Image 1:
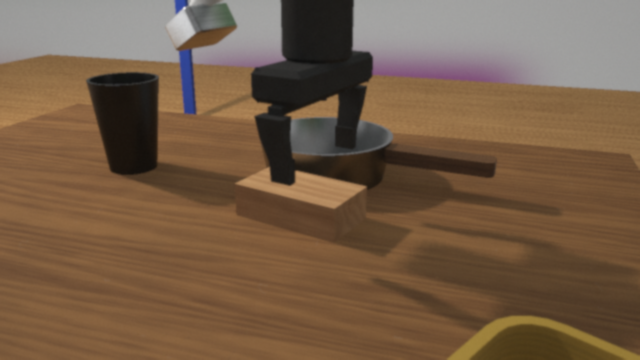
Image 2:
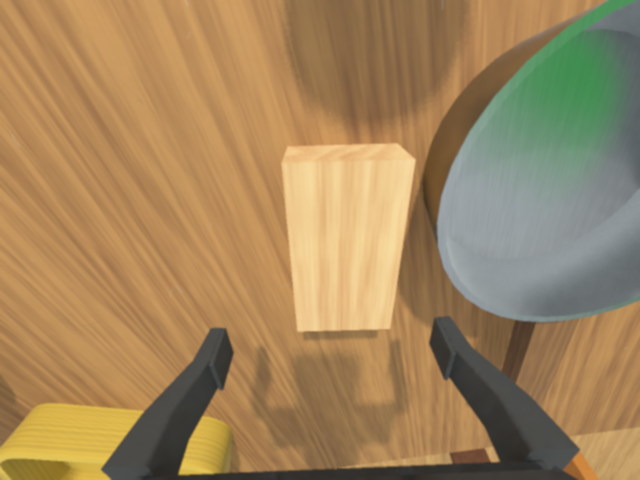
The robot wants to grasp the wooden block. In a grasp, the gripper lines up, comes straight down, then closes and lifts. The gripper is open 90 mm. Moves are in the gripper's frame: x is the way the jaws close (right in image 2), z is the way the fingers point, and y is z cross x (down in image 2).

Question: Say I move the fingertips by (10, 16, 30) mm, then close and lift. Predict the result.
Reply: It's held firmly, and lifts cleanly.
